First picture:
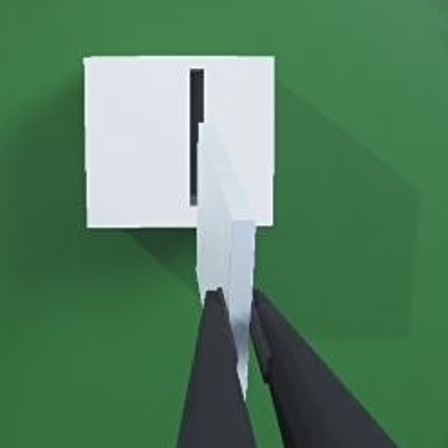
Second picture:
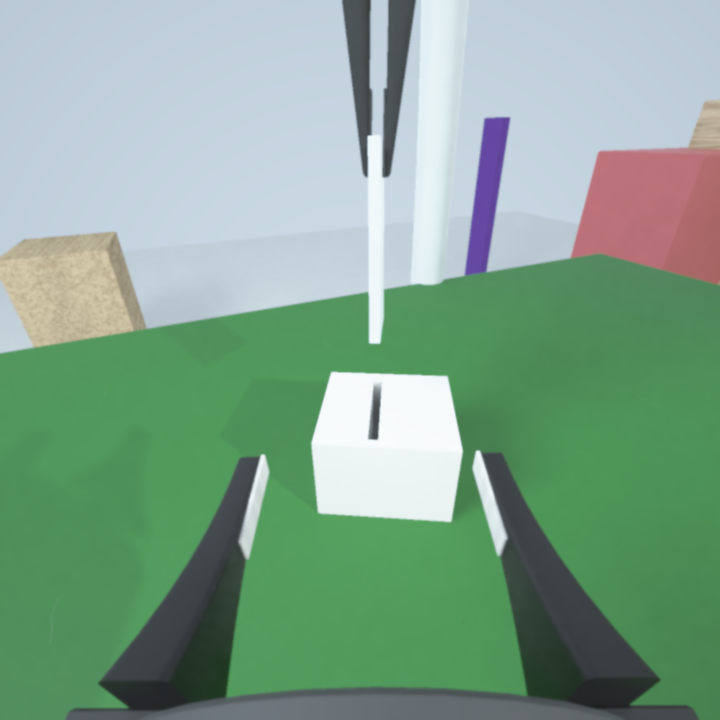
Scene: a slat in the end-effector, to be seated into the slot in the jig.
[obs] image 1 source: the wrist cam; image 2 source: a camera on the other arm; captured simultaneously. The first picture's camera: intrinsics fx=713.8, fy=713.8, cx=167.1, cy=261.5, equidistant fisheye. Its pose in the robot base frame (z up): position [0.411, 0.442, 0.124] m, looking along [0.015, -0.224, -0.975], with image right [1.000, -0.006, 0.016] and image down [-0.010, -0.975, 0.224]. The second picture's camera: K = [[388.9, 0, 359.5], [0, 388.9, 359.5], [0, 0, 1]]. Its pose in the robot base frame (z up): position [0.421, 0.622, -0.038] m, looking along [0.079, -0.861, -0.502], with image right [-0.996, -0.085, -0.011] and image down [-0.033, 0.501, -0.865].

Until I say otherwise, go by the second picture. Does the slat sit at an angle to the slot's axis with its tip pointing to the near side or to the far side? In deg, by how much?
11 deg to the near side

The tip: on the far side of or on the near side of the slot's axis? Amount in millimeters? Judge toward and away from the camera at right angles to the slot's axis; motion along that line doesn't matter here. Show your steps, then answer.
Tip at (377, 329), slot at (375, 407)
Gap along the axis ≈ 43.9 mm
Pushed straight in, it lands at (376, 388)
Its miss has a component of 18.9 px to the far side
Scale that way ≈ 0.9 px/mm
Offset = 18.9 / 0.9 = 21.0 mm
Final answer: 21.0 mm to the far side

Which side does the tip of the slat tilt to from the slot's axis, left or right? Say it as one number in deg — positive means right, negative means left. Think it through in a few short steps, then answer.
Tip at (377, 329)
50 mm back along its center line: (377, 245)
If it were straight, that would be at (378, 247)
The difference has a component of 1.1 px left
At about 1.78 px/mm, that's 1.1 / 1.78 = 0.6 mm
Its rear end leans asin(0.6 / 50) = 1° that way, so its tip points right
Final answer: 1
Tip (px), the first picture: (204, 199)
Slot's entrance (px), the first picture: (197, 137)
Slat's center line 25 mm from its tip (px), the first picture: (211, 223)
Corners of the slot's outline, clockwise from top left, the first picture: (189, 68), (204, 68), (204, 206), (189, 206)
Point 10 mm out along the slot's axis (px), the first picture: (198, 139)
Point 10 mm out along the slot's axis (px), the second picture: (375, 394)
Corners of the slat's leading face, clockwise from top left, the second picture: (375, 318), (383, 318), (379, 343), (369, 343)
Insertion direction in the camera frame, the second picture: [0.01, 0.86, 0.50]
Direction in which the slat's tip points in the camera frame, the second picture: [0.01, 0.95, 0.32]
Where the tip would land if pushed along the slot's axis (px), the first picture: (198, 185)
